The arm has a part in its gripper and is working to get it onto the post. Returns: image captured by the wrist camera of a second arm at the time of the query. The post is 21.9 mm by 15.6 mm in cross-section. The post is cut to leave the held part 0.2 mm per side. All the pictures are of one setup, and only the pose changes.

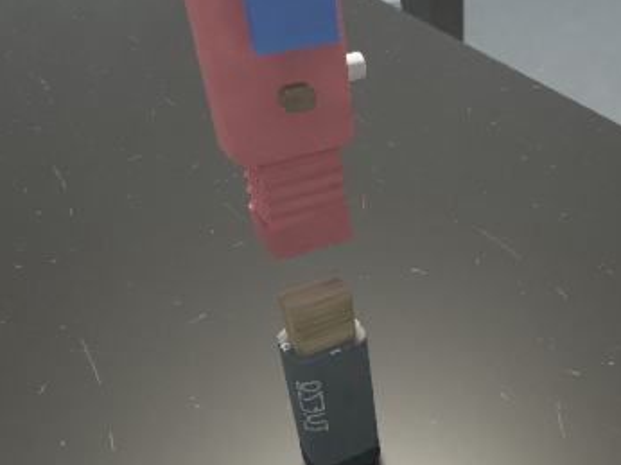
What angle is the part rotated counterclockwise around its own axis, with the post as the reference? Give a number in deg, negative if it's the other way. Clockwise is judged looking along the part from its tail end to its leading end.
0
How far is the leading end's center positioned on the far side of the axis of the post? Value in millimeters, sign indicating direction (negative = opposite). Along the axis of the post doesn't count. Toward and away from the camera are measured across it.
8.6
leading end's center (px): (303, 236)
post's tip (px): (314, 294)
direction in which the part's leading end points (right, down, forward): [0.01, 0.78, 0.62]

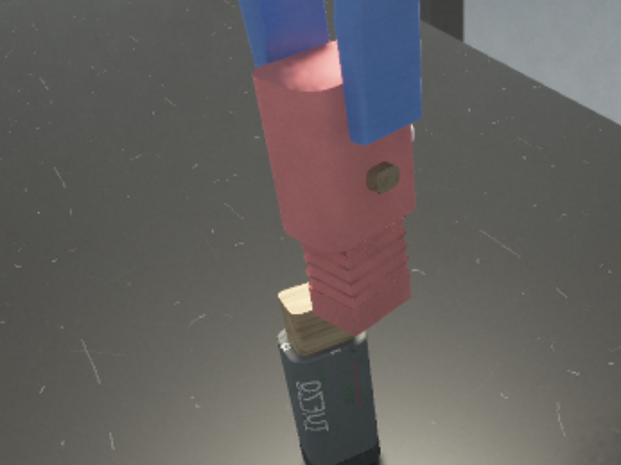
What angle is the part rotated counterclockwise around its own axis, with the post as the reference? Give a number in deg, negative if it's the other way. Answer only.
20
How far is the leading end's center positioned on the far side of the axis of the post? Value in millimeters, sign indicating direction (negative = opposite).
-10.4
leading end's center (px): (362, 304)
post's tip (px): (314, 294)
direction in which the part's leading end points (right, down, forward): [0.01, 0.77, 0.64]

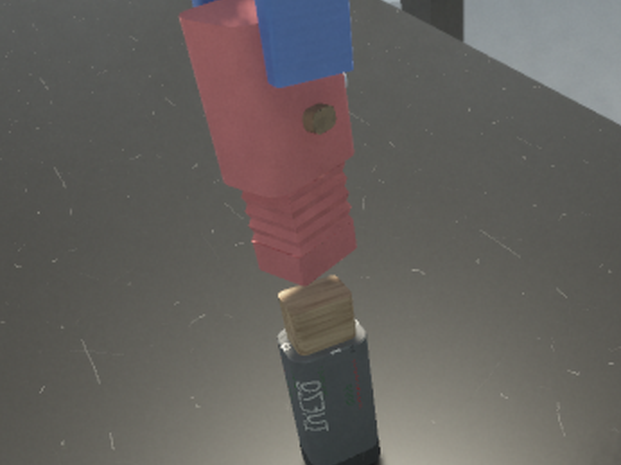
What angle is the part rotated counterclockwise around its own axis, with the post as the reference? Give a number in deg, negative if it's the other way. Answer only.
26
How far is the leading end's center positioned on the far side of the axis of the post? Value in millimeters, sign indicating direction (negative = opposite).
3.2
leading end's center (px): (309, 258)
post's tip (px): (314, 294)
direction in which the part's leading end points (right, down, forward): [0.03, 0.77, 0.64]

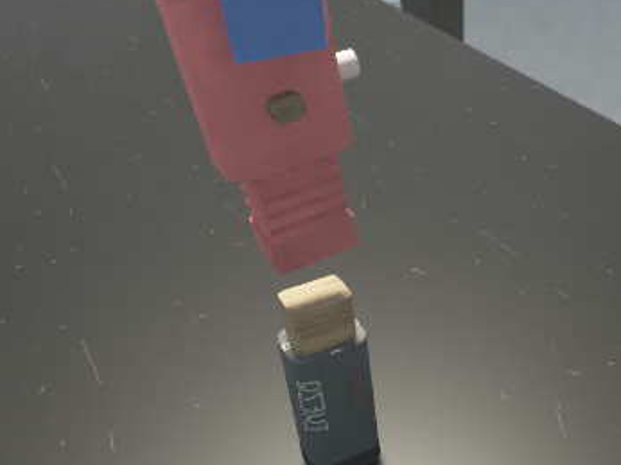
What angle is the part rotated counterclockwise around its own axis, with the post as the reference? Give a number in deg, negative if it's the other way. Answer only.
0
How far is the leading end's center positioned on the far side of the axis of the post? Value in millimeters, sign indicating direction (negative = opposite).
-2.1
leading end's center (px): (308, 245)
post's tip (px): (314, 294)
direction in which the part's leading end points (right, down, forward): [0.08, 0.74, 0.67]

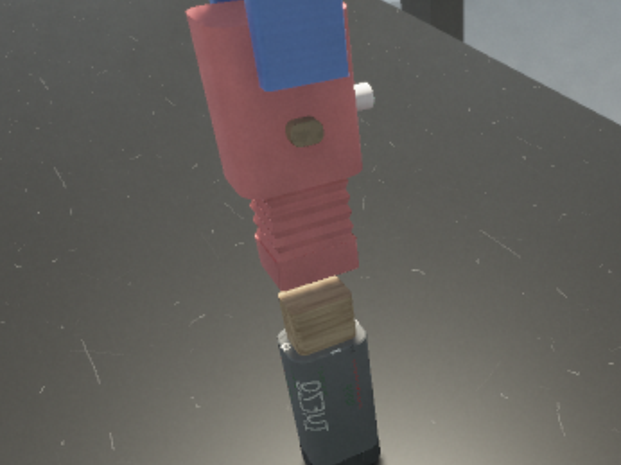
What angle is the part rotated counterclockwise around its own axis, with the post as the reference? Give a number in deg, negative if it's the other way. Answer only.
0
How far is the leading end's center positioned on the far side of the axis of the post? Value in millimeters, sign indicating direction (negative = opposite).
0.0
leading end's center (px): (310, 265)
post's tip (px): (314, 294)
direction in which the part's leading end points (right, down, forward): [0.01, 0.78, 0.62]

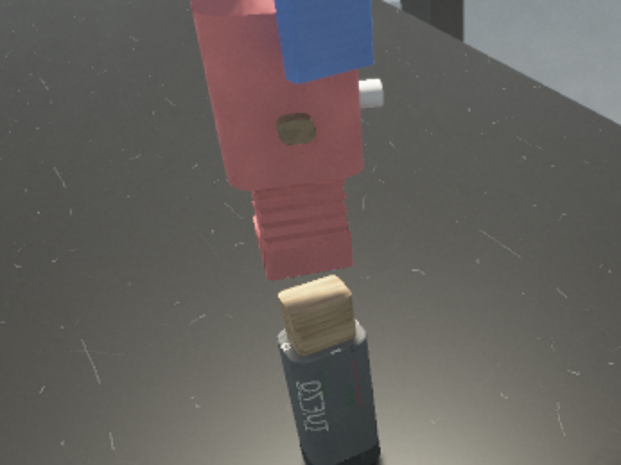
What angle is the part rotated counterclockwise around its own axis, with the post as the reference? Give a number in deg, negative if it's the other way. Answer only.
-12
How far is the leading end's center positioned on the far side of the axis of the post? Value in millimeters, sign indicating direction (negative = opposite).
-2.2
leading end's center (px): (305, 255)
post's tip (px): (314, 294)
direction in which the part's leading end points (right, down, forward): [-0.05, 0.73, 0.68]

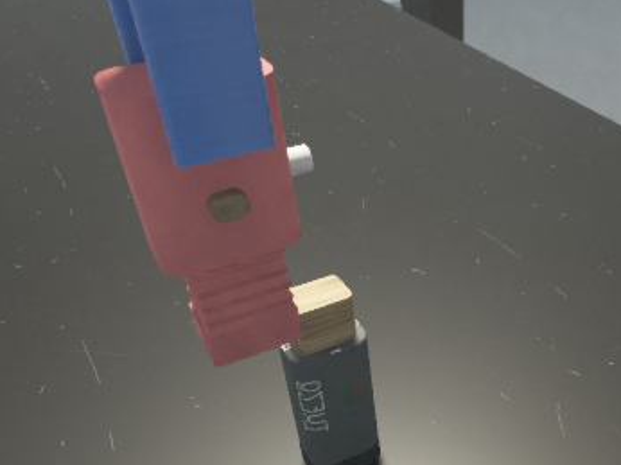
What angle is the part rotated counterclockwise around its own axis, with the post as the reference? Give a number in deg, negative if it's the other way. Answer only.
-1
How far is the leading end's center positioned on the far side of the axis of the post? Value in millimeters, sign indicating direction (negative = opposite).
-21.5
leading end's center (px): (250, 335)
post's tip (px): (314, 294)
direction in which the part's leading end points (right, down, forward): [0.01, 0.78, 0.62]

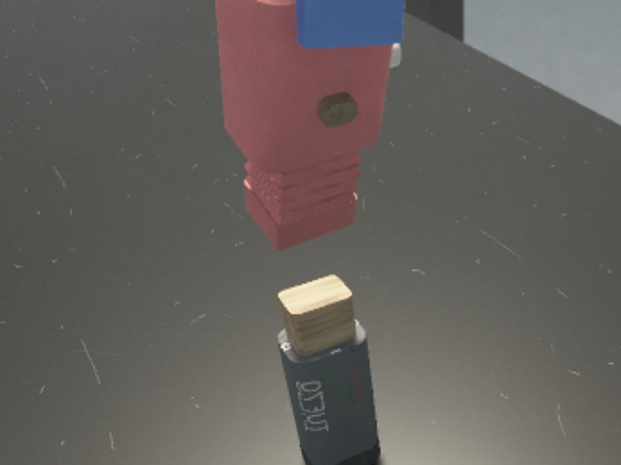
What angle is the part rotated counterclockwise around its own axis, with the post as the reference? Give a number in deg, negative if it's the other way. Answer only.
7
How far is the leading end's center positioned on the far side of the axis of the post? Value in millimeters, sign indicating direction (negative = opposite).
-2.0
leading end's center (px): (300, 215)
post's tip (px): (314, 294)
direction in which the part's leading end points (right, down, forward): [-0.21, 0.56, 0.80]
